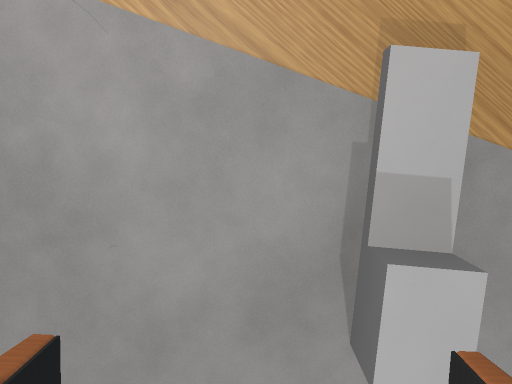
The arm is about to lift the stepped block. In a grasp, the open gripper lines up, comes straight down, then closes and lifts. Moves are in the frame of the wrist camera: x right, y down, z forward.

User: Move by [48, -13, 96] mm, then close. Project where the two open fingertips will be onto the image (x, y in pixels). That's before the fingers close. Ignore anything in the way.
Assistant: [257, 252] and [452, 260]

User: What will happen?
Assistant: A finger hits the stepped block on the way in.

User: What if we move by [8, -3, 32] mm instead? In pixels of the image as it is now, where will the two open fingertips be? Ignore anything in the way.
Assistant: [133, 312] and [424, 324]

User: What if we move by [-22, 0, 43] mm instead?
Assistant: [56, 312] and [324, 323]

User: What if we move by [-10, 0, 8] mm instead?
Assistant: [39, 352] and [395, 366]
